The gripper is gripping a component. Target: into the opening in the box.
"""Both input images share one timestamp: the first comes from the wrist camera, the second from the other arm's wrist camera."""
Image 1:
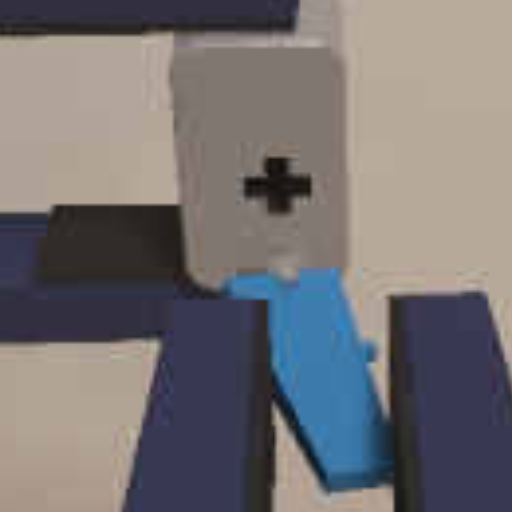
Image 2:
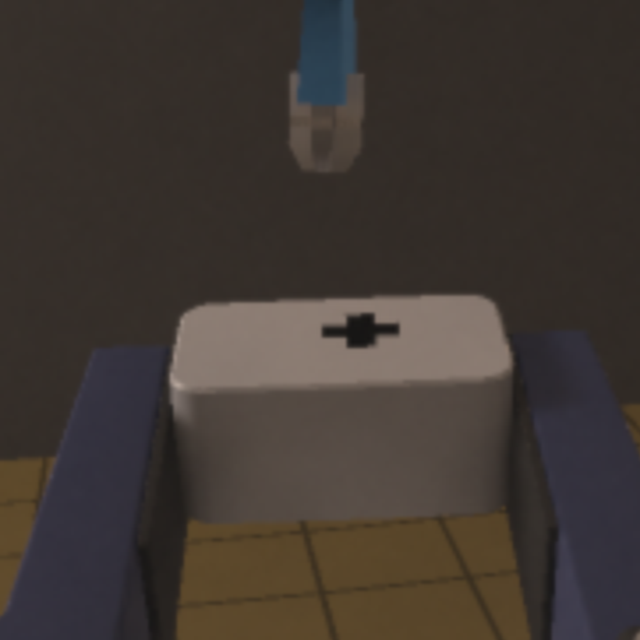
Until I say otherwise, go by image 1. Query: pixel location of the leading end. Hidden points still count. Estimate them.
(263, 251)

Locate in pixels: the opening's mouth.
(278, 187)

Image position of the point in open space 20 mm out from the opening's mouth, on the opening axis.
(276, 281)

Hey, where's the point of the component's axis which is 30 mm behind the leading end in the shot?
(342, 431)

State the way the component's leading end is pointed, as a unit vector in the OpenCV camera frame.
[-0.27, -0.58, 0.77]

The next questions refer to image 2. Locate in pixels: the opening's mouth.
(360, 330)

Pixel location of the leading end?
(325, 171)

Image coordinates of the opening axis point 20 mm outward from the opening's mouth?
(355, 152)

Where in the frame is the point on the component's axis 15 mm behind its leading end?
(329, 22)

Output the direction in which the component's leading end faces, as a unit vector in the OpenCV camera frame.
[-0.03, 0.99, 0.14]

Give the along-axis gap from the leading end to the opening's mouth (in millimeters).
19 mm

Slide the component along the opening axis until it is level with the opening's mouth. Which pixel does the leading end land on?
(331, 336)

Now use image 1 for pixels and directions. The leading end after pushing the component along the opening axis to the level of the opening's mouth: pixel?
(266, 165)

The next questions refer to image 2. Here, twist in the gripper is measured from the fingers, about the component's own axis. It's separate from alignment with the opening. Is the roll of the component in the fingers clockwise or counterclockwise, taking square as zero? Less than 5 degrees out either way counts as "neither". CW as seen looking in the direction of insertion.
clockwise

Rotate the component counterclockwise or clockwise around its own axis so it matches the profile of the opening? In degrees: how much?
counterclockwise, 8 degrees

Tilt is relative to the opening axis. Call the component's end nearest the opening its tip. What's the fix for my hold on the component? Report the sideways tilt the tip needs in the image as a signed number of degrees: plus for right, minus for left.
4°

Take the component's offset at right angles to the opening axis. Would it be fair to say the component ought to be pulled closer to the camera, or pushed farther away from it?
pushed

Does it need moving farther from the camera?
Yes.

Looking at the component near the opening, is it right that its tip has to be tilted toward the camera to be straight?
No

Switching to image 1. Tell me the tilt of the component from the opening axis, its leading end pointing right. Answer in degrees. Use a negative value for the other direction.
-16

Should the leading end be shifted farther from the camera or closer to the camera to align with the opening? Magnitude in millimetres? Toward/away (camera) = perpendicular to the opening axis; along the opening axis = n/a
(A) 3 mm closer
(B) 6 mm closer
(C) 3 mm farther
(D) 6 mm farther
C

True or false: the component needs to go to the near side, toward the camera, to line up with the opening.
False
